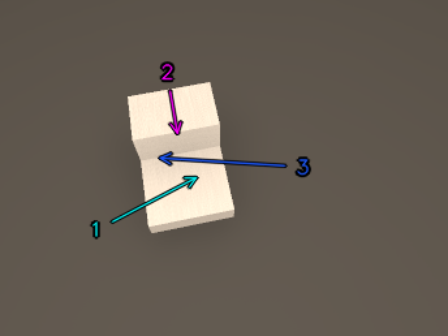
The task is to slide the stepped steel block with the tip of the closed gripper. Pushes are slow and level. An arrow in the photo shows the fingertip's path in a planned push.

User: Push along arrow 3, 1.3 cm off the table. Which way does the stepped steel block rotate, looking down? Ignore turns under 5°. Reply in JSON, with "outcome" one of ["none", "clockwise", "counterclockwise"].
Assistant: {"outcome": "clockwise"}
